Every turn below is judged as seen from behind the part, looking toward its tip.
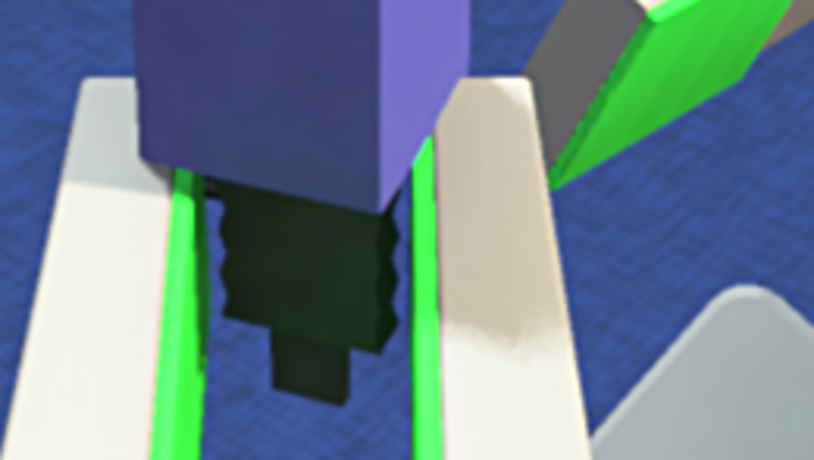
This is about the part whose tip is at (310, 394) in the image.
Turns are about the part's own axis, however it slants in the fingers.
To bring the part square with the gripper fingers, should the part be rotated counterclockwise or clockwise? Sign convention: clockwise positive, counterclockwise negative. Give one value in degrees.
-21
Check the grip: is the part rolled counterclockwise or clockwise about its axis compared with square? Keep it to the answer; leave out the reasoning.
clockwise
